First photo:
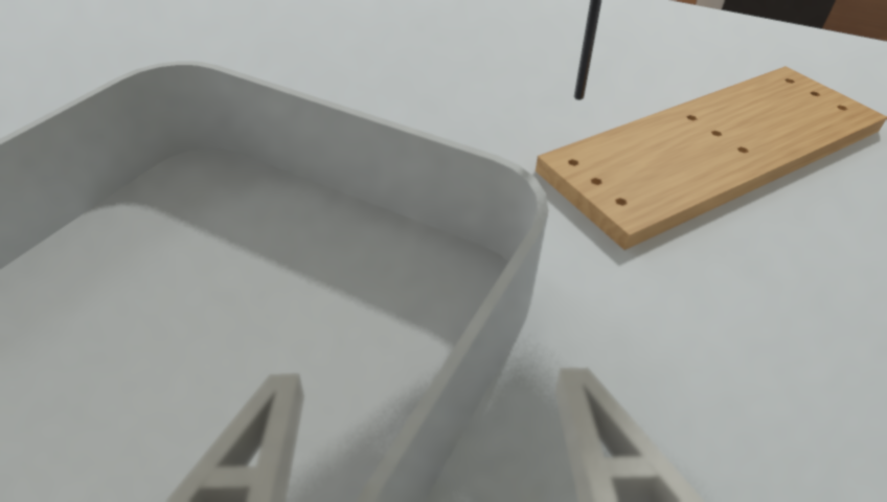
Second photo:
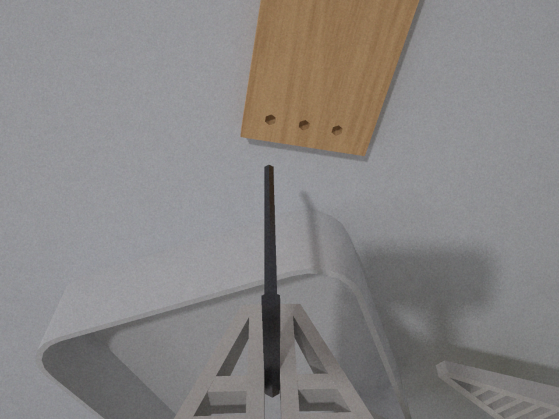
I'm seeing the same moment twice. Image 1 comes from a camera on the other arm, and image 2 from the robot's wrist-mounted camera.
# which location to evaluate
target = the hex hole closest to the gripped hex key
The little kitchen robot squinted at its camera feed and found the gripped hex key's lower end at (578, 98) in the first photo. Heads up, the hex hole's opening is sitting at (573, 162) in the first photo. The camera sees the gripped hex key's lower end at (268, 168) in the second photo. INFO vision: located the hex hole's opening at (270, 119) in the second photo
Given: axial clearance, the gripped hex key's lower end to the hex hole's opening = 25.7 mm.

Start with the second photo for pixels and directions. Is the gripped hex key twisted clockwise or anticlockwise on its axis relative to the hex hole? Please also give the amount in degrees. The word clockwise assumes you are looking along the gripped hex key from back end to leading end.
Can't tell exactly from this view: somewhere between 14° clockwise and 14° anticlockwise. I'd look again from closer, or from another side.
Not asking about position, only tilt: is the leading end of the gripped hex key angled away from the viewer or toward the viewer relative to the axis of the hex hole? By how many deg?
toward, 2°
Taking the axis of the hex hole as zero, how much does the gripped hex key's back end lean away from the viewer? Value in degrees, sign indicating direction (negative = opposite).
2
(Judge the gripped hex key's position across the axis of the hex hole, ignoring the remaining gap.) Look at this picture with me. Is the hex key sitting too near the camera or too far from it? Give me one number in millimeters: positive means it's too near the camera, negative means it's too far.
-3 mm
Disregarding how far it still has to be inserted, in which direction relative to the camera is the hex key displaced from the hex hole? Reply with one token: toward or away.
away
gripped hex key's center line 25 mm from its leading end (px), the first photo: (592, 19)
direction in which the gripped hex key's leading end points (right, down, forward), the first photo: [0.01, 0.69, 0.73]
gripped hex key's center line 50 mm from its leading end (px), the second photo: (270, 298)
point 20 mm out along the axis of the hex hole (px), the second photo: (271, 149)
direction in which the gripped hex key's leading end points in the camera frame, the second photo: [-0.03, -0.64, 0.77]
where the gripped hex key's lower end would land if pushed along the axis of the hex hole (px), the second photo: (268, 128)
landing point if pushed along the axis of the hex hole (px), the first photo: (565, 165)
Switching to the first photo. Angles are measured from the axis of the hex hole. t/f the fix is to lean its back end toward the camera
false
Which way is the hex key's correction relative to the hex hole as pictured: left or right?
Right
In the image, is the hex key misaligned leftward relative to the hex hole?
Yes
